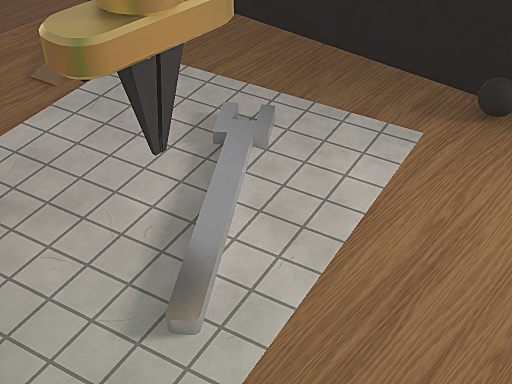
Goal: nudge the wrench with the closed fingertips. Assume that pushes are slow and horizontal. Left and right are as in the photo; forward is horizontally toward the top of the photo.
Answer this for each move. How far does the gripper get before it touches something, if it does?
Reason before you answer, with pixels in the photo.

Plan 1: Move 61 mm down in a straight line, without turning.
Path of the gripper's tip: (159, 152) to (166, 210)
Height above the table: 56 mm to -6 mm
After 57 mm, a finger hits the table at (166, 203).
Answer: About 57 mm
